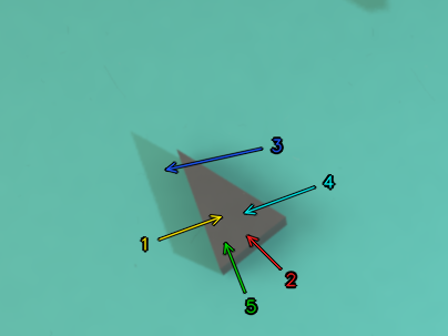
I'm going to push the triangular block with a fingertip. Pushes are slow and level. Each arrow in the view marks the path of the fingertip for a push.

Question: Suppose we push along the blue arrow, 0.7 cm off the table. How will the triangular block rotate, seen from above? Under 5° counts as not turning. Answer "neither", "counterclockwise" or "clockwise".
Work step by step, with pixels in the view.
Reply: The push goes from (261, 148) to (166, 169).
In the view, it goes mostly left.
The center of mass is at (228, 215).
The push's line passes above the center of mass.
Pushing left, above the center of mass, turns it counterclockwise.
Answer: counterclockwise
